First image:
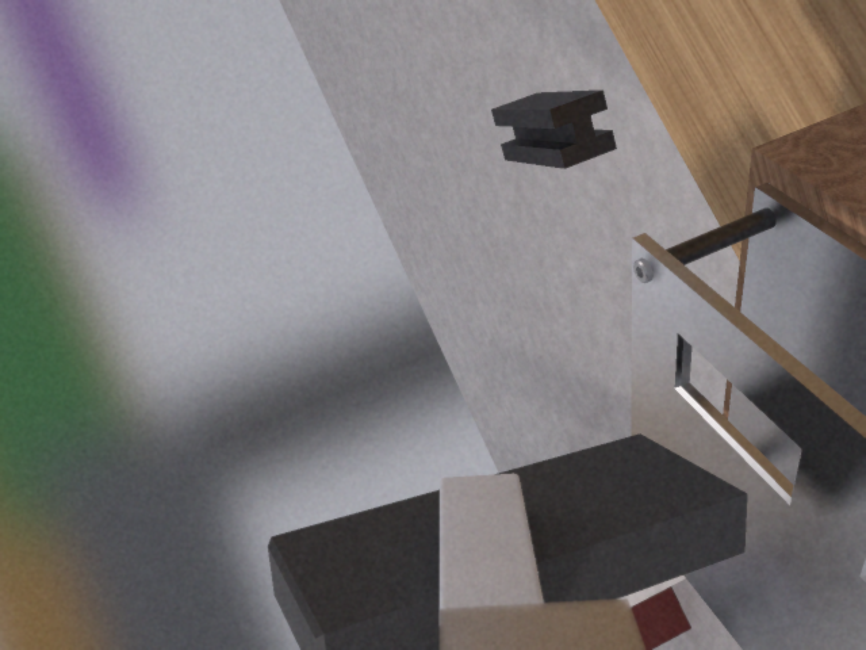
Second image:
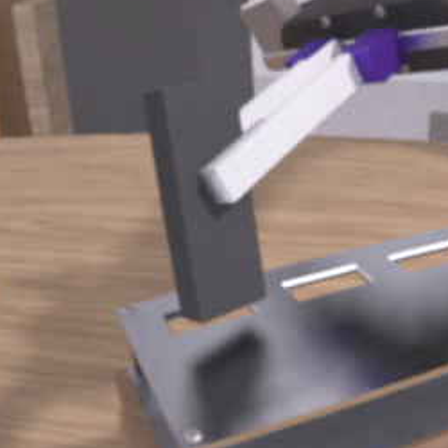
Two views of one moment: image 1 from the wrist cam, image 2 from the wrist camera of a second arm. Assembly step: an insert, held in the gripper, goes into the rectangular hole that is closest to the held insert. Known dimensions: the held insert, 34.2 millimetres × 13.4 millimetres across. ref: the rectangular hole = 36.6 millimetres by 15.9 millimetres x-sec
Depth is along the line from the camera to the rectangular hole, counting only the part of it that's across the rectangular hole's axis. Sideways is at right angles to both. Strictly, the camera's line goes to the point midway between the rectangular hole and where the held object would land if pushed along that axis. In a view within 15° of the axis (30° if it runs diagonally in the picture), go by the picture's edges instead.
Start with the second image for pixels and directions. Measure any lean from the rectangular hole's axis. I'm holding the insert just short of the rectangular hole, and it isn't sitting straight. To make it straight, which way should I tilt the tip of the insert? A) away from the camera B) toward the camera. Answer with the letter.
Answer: A
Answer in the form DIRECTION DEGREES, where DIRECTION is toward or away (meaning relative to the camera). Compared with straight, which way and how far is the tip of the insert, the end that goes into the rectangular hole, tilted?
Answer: toward 14
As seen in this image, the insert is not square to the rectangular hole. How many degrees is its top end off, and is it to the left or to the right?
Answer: 4 degrees, to the left
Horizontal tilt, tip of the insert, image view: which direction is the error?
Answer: Right
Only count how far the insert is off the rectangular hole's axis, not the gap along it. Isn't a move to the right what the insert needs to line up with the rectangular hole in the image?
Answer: No
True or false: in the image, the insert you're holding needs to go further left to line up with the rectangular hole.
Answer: True
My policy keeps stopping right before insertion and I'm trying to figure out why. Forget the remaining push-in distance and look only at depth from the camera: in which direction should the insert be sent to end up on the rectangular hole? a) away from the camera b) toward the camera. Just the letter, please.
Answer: a
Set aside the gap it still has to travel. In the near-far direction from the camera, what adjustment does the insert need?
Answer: Move it farther from the camera.
